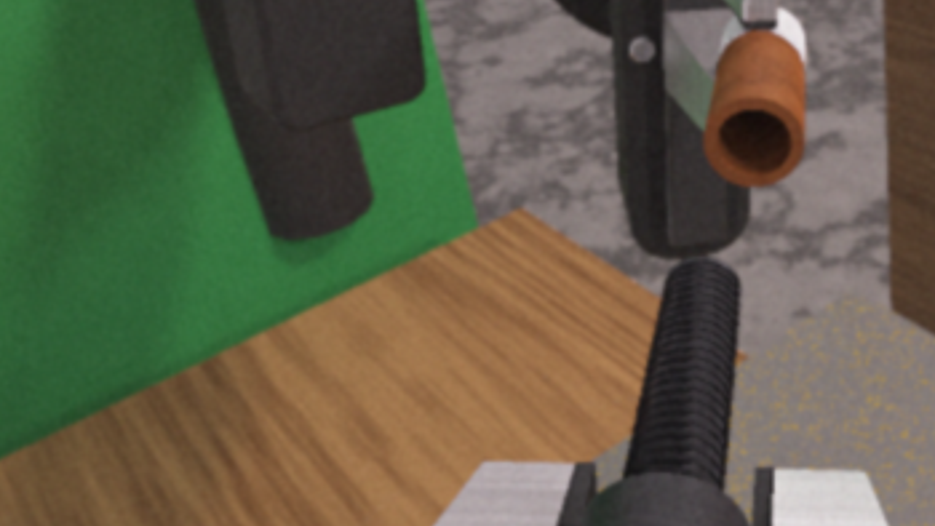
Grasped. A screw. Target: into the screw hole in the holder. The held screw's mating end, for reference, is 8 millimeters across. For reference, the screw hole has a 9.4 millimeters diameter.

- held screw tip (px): (703, 287)
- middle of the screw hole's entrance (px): (754, 143)
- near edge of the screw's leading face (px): (707, 254)
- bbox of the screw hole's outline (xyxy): [716, 109, 791, 176]
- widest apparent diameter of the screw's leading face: 78 px
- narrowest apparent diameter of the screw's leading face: 64 px
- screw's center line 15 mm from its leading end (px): (687, 390)
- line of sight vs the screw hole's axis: 28°
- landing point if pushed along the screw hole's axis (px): (724, 151)
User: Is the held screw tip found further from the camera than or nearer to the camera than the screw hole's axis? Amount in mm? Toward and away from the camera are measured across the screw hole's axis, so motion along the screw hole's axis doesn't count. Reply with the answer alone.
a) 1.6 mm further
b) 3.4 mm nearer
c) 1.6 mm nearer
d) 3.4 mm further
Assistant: a
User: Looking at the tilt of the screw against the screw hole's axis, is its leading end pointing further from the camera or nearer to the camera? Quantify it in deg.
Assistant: 0°
